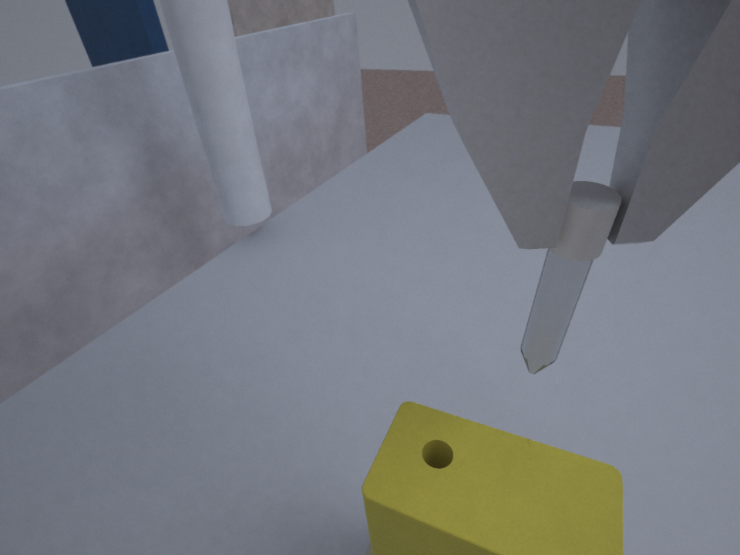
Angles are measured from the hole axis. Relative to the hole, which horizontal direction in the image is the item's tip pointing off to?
Left
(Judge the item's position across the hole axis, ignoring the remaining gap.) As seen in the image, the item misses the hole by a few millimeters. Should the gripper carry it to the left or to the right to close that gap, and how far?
To the left, 24.3 mm
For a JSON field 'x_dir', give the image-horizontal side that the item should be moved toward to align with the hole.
left
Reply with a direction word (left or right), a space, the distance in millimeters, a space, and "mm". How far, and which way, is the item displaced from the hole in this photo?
right 24.3 mm
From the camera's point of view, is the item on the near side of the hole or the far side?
The far side.
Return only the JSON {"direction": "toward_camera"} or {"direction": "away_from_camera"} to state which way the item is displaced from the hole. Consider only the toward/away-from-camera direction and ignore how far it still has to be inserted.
{"direction": "away_from_camera"}
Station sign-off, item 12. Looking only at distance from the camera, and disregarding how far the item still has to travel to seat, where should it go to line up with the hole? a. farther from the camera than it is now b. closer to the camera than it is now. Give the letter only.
b
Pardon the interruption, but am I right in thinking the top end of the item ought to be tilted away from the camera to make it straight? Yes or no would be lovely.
Yes
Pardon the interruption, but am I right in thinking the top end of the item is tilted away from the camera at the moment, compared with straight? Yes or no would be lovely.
No
